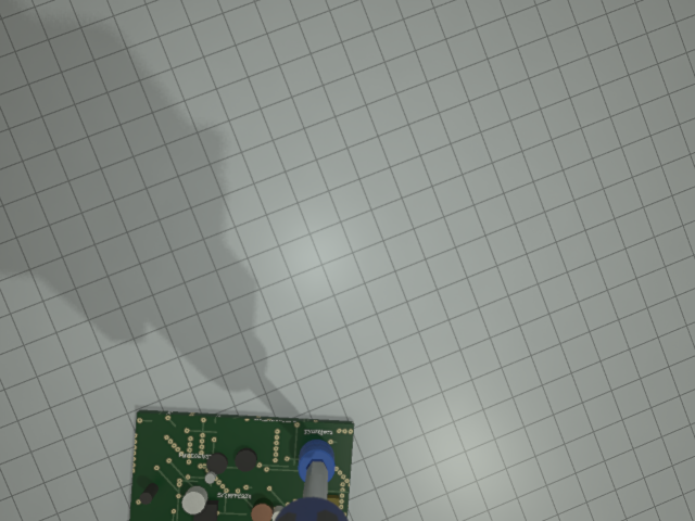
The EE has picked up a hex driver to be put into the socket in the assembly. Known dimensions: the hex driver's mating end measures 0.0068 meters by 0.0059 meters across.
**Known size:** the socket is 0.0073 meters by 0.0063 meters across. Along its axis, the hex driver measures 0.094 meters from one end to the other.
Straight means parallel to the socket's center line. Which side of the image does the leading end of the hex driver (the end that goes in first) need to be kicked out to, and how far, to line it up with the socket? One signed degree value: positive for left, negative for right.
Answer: 2°
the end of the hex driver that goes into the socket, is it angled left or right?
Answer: right
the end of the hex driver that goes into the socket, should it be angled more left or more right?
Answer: left
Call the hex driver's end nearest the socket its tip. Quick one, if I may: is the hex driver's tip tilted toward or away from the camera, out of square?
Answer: Away
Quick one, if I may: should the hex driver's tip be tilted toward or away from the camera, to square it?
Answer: Toward
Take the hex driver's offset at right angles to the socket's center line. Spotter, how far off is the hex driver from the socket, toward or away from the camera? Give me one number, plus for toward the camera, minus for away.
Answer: +2.8 mm
